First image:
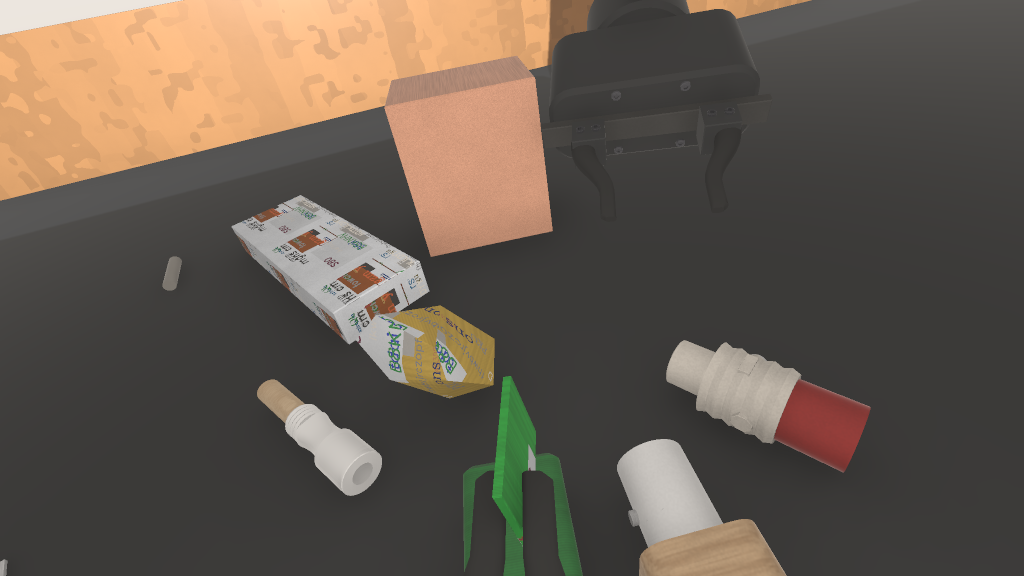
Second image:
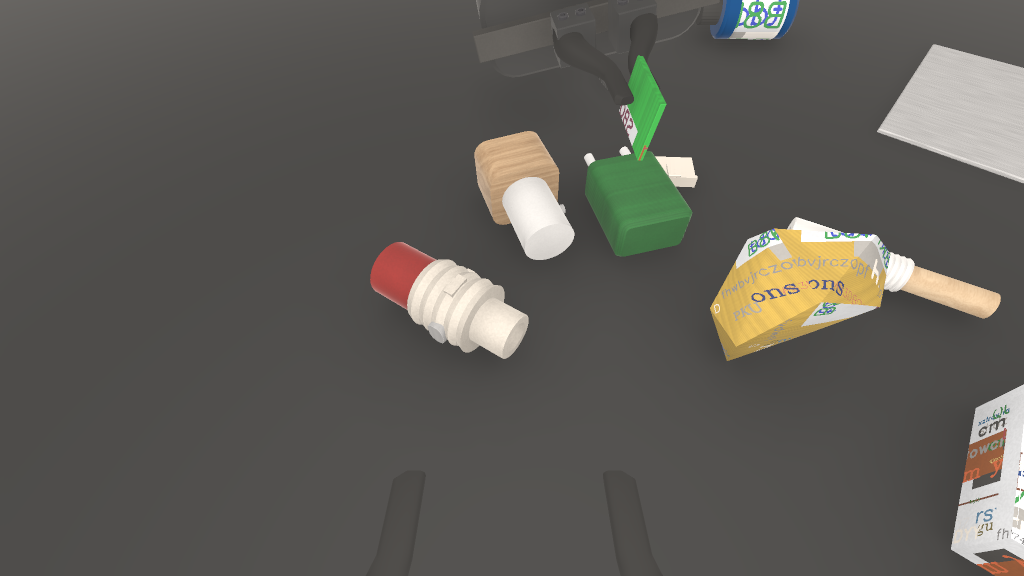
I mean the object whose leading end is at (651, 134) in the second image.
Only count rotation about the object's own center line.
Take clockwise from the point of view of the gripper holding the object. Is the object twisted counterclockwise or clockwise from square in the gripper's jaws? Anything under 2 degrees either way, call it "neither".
counterclockwise

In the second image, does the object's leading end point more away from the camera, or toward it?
toward
